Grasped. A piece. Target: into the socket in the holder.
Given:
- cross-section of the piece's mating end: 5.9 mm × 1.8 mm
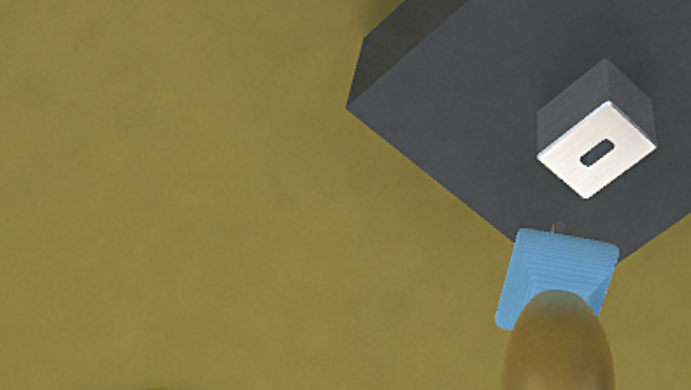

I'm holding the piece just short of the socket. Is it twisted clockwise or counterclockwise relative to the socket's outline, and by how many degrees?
Counterclockwise, 34 degrees.

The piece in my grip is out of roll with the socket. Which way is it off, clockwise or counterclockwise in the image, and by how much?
Counterclockwise, by 34°.

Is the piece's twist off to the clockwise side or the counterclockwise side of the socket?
counterclockwise

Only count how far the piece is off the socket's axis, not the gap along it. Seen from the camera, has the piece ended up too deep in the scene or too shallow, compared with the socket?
Too shallow

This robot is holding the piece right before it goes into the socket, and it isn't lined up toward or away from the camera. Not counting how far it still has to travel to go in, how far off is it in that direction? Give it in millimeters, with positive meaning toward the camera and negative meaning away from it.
+2.2 mm

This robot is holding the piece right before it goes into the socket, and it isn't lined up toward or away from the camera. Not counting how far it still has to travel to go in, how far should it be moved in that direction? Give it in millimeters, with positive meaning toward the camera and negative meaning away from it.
-2.2 mm

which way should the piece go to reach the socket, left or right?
right

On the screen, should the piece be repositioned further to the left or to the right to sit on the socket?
It should be repositioned further to the right.

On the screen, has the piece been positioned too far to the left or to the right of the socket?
It has been positioned too far to the left.
